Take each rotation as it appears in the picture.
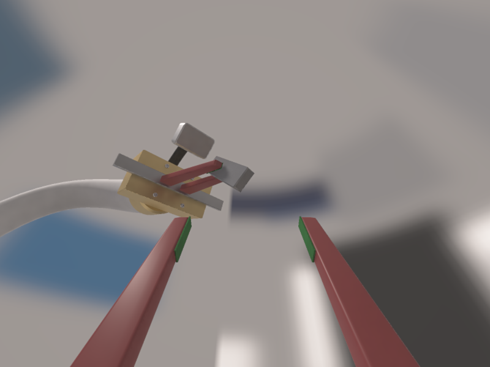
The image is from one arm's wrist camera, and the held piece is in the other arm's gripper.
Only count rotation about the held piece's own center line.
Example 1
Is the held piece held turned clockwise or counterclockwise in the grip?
clockwise
